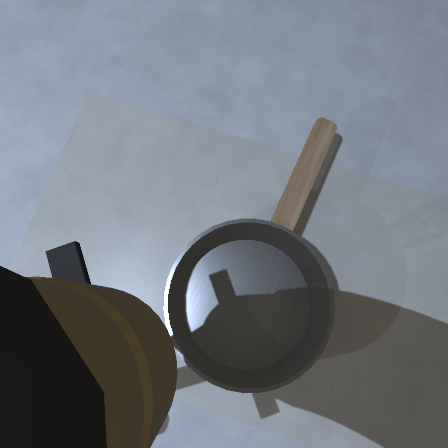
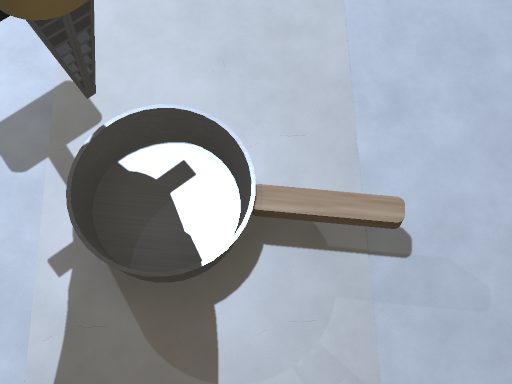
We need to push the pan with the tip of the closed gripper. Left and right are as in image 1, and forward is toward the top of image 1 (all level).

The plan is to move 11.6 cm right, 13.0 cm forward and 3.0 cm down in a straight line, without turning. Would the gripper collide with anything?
No.
